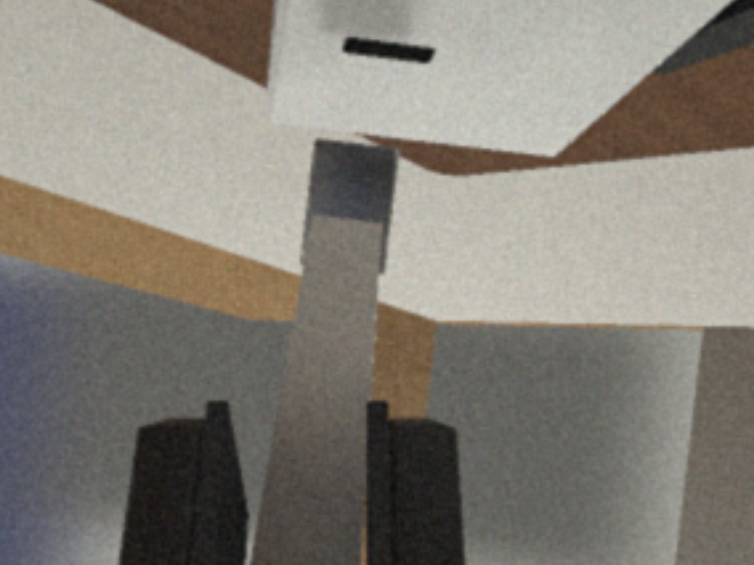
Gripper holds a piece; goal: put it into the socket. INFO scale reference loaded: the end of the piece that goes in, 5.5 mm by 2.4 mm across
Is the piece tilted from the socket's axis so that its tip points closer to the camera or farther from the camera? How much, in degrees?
Closer, 7°
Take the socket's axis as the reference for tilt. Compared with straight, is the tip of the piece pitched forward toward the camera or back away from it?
The tip is pitched forward toward the camera.
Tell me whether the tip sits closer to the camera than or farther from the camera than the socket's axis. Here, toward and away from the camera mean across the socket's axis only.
Farther
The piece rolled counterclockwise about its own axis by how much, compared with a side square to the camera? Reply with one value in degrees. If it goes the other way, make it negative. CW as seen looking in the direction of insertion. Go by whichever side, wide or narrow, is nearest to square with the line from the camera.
2
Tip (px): x=357, y=146
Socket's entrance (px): x=388, y=50
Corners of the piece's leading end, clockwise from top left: x=313, y=137, x=400, y=148, x=399, y=154, x=316, y=144
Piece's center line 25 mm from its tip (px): x=311, y=528
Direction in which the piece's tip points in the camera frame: [0.12, -0.99, -0.10]
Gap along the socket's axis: 6.0 mm
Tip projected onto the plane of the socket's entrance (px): x=364, y=54
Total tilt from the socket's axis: 8°
